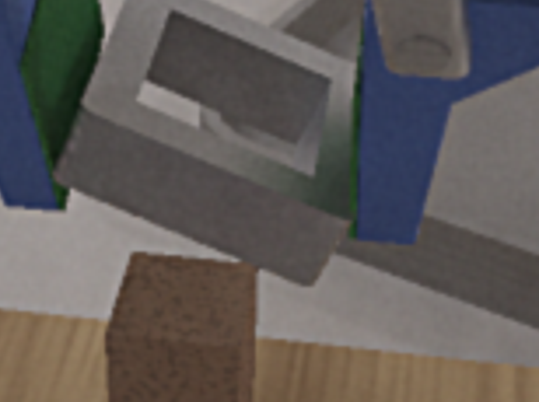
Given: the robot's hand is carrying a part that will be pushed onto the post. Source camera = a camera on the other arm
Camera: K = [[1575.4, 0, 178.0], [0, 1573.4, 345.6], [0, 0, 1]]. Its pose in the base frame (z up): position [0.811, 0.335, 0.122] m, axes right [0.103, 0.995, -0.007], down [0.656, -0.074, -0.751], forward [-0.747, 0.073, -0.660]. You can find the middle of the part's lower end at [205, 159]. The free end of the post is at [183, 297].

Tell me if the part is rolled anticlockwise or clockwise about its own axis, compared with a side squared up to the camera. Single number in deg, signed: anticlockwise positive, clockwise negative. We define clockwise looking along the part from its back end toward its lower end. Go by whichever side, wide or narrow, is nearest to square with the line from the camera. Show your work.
Across its lower end, its midline runs from [80, 106] to [327, 211]
Square to the camera, that would run from [83, 99] to [325, 218]
So it's rolled about 6° anticlockwise
Answer: 6
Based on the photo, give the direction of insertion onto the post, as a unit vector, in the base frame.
[0.00, 0.00, -1.00]
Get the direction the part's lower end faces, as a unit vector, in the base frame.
[-0.08, -0.36, -0.93]
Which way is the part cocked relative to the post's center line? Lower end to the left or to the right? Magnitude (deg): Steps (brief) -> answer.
Lower end at [205, 159]
10 mm back along its center line: [241, 86]
If it were straight, that would be at [205, 78]
The difference has a component of 35.5 px to the right
At about 9.81 px/mm, that's 35.5 / 9.81 = 3.6 mm
Its back end leans asin(3.6 / 10) = 21° that way, so its lower end points to the left
Answer: 21 degrees left
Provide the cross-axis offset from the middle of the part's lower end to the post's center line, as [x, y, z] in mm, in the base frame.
[-0.5, -2.4, 0.0]
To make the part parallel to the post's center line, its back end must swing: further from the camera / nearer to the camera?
further
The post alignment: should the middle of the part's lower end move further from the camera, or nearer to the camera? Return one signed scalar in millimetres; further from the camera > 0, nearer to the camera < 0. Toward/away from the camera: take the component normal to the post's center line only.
0.3
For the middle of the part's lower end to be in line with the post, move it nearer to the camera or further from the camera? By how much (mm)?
0.3 mm further
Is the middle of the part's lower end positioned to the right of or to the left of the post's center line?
right
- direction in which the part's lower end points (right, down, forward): [-0.36, 0.67, 0.65]
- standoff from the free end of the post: 19.3 mm
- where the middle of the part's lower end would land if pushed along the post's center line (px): [204, 299]
